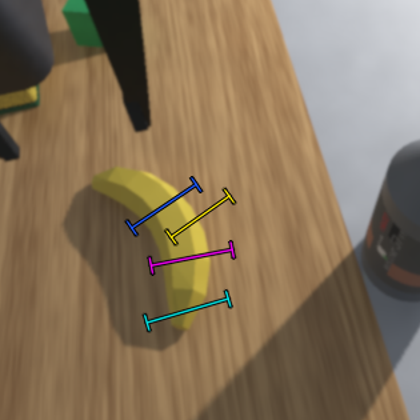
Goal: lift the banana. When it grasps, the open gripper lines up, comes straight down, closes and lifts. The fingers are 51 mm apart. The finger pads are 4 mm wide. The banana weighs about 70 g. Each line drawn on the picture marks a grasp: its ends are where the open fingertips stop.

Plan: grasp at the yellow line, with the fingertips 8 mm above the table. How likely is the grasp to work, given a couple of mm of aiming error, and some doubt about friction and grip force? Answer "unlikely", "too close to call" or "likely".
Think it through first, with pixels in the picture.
Open fingertips: (171, 237) and (229, 196)
Way in: a finger hits the banana at (162, 221).
Answer: unlikely
